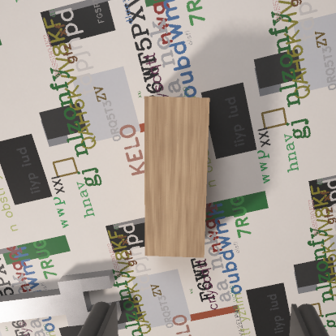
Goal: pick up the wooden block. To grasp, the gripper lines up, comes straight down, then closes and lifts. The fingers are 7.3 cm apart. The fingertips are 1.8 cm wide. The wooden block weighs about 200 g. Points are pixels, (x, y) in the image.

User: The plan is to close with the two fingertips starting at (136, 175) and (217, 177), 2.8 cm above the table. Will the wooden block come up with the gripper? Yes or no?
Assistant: Yes
